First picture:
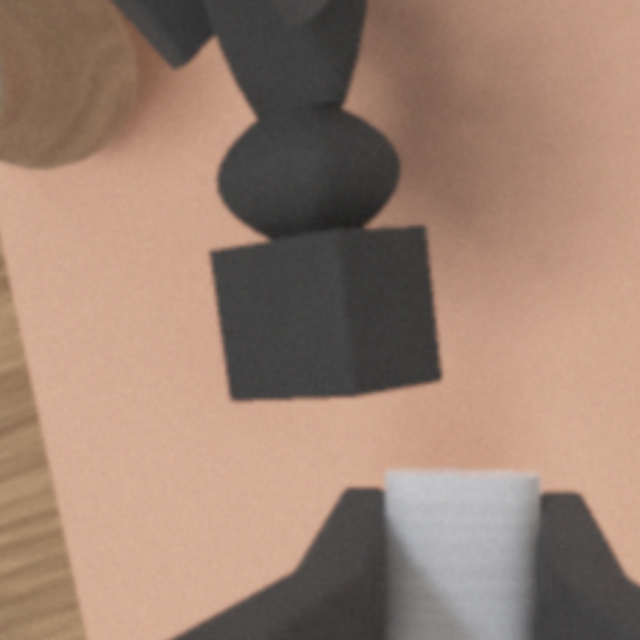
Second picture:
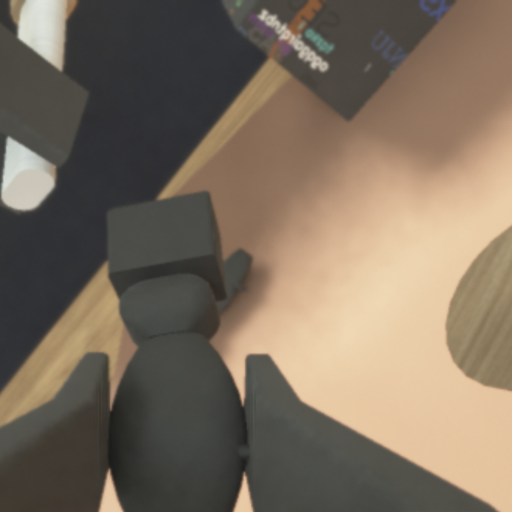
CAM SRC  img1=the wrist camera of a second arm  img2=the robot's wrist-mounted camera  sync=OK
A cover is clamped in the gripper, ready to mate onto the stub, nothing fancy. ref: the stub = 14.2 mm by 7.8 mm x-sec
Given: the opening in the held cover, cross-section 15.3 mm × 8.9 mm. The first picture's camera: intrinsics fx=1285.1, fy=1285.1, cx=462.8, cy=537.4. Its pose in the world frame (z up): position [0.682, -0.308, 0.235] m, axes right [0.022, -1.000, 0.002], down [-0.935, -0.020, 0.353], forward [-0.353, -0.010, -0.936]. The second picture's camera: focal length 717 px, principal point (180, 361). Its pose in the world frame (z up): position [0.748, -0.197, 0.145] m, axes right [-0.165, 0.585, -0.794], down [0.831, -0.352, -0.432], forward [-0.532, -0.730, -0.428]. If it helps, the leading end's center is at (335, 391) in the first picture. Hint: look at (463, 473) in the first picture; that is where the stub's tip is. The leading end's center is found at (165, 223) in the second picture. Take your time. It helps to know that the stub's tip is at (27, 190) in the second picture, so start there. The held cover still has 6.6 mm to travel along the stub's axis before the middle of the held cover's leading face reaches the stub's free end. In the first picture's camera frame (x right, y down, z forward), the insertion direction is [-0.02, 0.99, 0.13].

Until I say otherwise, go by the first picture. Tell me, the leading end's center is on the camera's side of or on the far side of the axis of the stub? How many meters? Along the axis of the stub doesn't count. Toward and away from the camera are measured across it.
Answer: 0.025 m to the far side

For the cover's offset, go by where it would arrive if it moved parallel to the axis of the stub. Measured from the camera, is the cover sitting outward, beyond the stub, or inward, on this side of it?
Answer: Outward

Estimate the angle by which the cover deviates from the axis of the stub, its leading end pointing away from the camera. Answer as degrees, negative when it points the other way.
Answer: +3

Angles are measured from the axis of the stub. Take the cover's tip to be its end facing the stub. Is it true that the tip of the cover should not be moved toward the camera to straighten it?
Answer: No

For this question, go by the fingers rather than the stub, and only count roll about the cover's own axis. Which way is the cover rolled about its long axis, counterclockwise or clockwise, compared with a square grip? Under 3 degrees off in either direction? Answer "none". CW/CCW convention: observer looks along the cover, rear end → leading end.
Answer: Counterclockwise

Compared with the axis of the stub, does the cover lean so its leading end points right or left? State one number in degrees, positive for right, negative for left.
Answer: +7

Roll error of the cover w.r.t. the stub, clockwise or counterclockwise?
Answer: Clockwise
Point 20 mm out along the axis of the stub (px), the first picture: (468, 249)
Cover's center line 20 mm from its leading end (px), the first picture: (311, 204)
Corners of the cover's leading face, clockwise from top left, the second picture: (106, 208), (208, 188), (221, 237), (126, 254)
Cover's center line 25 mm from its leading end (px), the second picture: (170, 323)
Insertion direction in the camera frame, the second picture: [-0.02, -0.91, 0.42]
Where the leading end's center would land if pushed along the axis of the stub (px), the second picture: (165, 196)
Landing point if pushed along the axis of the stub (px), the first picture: (334, 452)
